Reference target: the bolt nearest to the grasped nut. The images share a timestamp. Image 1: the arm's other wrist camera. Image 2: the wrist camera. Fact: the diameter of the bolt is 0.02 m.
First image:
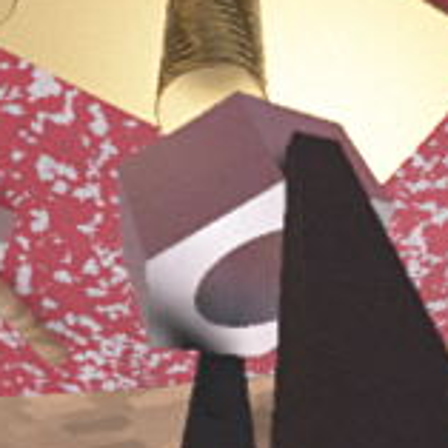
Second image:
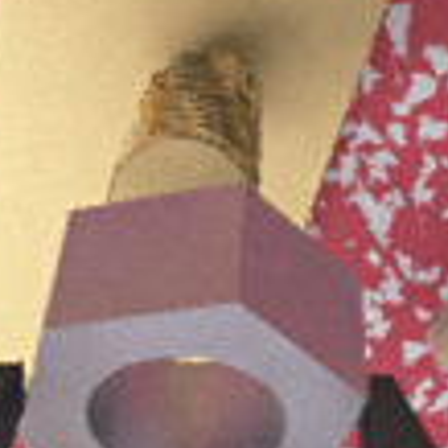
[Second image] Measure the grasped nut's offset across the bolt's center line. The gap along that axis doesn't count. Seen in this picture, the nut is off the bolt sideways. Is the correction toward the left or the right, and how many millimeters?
Toward the left, 3.7 mm
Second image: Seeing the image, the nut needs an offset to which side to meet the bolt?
The left
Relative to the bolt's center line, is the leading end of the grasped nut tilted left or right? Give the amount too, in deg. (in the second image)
3° left
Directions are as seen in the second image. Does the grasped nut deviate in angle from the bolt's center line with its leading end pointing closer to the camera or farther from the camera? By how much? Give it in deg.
18° closer
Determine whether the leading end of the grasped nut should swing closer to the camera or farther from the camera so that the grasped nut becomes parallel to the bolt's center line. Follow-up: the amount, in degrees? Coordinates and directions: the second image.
18° farther
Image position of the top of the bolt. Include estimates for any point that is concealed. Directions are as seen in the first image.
[212, 113]
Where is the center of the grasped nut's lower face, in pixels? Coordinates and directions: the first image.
[229, 189]
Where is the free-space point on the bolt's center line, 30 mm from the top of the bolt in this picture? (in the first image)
[209, 242]
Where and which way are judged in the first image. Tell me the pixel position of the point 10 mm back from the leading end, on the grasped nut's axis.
[252, 241]
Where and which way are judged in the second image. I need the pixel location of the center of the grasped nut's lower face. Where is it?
[196, 300]
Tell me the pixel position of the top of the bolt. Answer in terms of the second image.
[181, 206]
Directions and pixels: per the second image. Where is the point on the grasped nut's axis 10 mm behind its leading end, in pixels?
[190, 370]
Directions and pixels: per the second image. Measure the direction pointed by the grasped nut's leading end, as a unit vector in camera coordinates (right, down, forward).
[0.01, -0.71, 0.70]
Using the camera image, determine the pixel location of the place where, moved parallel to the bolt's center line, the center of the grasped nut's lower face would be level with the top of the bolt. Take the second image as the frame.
[208, 220]
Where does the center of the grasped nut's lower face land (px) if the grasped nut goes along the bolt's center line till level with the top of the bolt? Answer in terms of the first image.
[228, 99]
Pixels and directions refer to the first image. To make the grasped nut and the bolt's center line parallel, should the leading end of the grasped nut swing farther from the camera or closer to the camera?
Farther
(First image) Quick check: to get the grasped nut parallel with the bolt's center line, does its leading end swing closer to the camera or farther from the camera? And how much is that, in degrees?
5° farther
